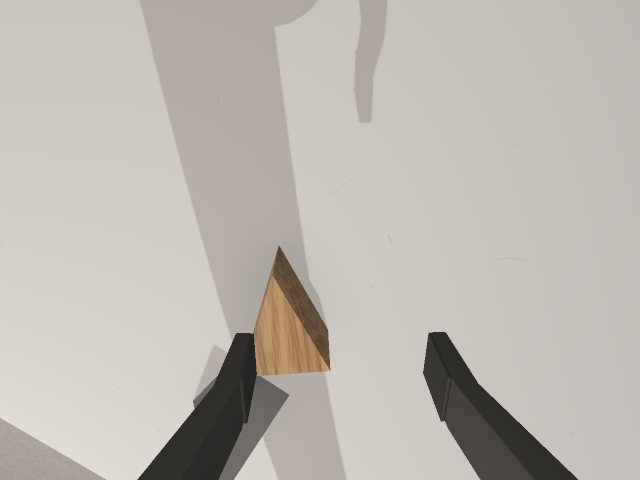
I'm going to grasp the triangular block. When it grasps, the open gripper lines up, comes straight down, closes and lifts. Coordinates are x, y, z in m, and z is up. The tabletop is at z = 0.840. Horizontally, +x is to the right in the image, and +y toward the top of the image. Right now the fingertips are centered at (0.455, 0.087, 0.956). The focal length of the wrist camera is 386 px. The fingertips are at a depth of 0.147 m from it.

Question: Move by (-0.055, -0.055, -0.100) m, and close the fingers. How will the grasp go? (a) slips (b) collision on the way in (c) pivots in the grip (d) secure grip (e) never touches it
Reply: b
